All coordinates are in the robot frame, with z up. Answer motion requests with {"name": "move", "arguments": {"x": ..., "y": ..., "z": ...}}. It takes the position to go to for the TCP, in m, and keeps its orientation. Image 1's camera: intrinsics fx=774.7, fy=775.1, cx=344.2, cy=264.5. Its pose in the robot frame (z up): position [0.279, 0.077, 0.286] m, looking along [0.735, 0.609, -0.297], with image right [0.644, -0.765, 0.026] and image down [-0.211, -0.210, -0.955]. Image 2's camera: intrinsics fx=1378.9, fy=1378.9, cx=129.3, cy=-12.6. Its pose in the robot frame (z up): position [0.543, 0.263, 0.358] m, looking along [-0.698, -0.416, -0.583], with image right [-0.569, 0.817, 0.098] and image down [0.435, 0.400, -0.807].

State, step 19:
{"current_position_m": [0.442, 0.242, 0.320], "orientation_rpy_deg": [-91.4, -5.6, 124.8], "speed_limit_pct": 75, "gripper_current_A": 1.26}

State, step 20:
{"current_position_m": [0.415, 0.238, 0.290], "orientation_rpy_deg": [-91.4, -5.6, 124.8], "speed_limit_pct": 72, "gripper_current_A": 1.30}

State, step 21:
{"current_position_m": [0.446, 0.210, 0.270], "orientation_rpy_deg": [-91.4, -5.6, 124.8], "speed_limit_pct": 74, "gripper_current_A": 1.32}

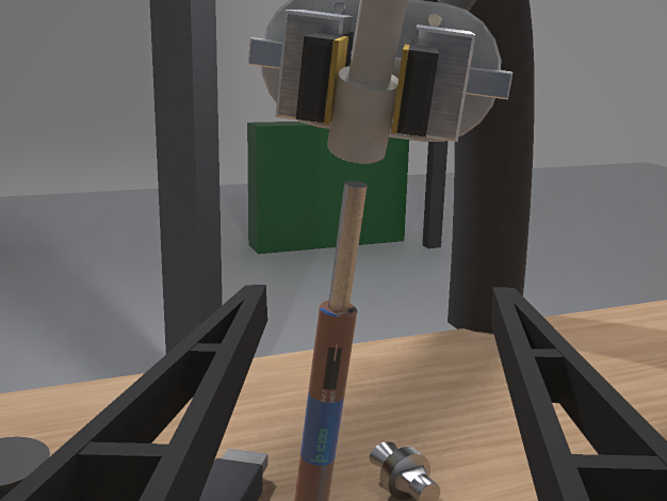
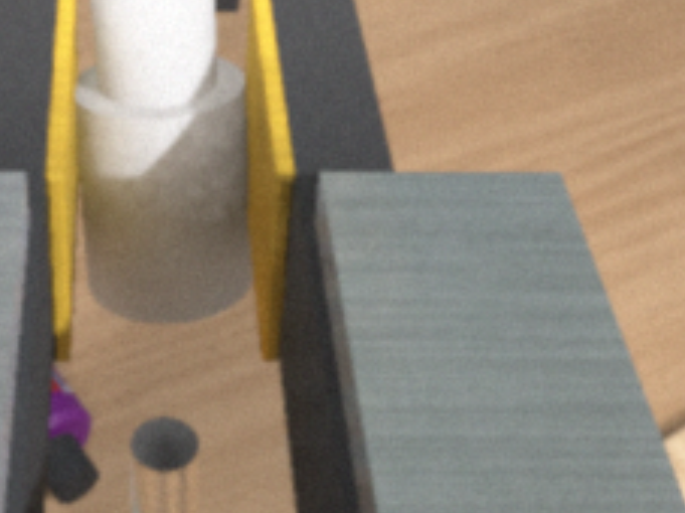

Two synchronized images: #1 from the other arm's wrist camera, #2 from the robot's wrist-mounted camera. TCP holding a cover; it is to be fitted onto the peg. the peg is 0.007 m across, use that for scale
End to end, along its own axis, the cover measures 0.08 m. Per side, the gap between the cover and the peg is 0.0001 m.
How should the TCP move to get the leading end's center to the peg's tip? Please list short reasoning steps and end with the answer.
Now at [0.446, 0.210, 0.270]
Move by [0.009, 0.007, -0.012]
x: 0.446 + 0.009 = 0.455
y: 0.210 + 0.007 = 0.217
z: 0.270 - 0.012 = 0.258
Final answer: {"name": "move", "arguments": {"x": 0.455, "y": 0.217, "z": 0.258}}
